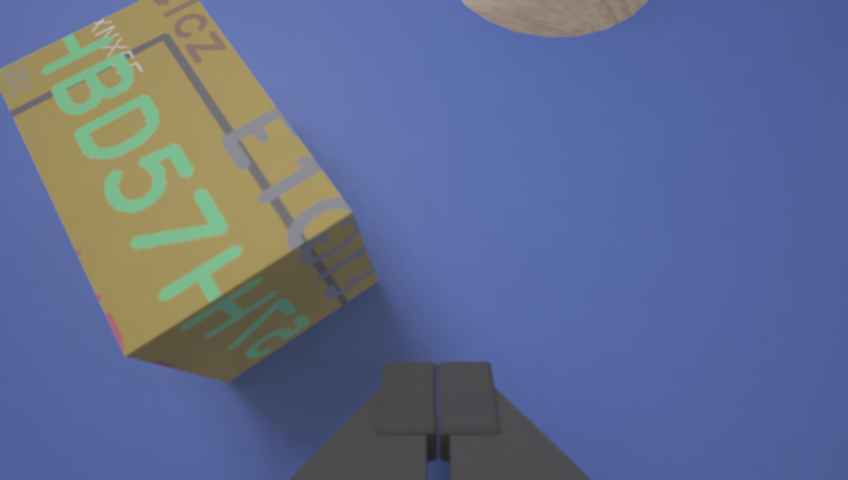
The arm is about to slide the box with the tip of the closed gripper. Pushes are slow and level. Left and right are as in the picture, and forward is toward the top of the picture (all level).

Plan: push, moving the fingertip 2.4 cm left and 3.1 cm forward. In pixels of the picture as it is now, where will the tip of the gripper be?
(324, 227)

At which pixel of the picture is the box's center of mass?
(206, 187)

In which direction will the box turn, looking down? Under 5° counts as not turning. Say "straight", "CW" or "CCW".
CCW
